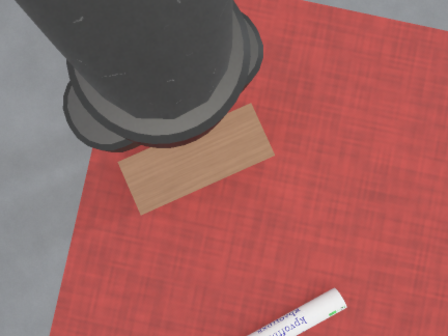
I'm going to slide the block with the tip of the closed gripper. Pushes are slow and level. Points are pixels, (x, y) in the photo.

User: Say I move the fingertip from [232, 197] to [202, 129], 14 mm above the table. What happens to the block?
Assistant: It slides, and turns counterclockwise by about 40° (seen from above).
